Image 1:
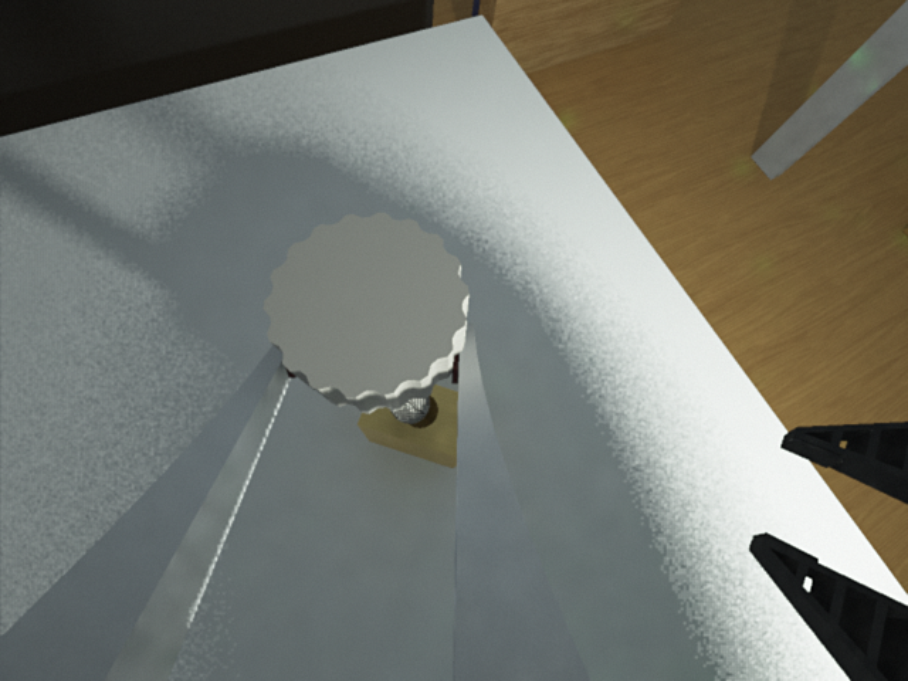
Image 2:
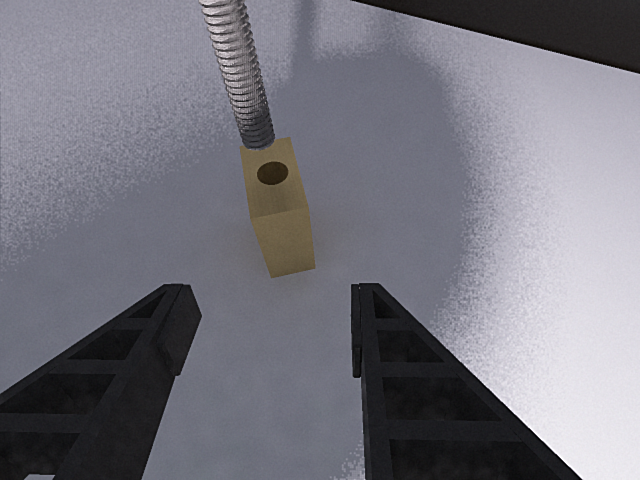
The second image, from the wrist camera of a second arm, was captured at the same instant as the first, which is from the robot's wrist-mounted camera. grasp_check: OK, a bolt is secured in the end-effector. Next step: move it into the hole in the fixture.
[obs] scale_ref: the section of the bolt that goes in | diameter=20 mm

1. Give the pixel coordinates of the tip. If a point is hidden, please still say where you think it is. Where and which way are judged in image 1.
(410, 405)
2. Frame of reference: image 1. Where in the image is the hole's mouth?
(420, 410)
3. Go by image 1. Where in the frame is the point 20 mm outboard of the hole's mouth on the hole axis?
(421, 402)
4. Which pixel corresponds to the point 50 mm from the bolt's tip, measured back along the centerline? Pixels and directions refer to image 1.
(400, 380)
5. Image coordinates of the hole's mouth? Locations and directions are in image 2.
(272, 173)
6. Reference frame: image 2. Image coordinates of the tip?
(259, 140)
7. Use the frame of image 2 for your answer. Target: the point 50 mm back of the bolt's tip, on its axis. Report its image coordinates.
(237, 56)
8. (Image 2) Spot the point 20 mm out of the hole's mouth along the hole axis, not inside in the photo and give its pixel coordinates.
(267, 149)
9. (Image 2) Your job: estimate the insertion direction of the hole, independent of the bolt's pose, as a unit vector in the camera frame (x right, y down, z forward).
[0.04, 0.54, 0.84]
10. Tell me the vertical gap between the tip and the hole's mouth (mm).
23.8 mm
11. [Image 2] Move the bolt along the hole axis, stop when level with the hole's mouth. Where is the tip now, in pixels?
(266, 168)
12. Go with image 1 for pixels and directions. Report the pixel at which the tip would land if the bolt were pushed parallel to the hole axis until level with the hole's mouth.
(410, 413)
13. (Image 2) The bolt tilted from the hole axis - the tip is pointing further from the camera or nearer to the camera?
nearer
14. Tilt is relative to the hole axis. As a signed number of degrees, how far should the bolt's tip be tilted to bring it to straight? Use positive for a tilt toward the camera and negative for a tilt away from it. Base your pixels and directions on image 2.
-4°
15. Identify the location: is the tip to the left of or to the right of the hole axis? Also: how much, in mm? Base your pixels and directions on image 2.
left, 3.5 mm
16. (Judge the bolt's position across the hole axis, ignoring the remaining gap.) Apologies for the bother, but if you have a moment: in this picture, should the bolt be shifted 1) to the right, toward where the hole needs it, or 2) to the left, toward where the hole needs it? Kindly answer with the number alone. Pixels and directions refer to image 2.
1
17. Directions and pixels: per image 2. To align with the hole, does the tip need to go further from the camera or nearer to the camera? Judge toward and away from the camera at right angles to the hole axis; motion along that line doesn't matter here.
nearer
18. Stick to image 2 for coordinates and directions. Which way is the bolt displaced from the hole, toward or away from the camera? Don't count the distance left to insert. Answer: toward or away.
away
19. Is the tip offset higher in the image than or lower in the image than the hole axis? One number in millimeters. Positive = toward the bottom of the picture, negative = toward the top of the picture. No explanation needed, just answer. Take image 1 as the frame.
2.1
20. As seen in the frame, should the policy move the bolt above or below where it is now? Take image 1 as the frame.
Above
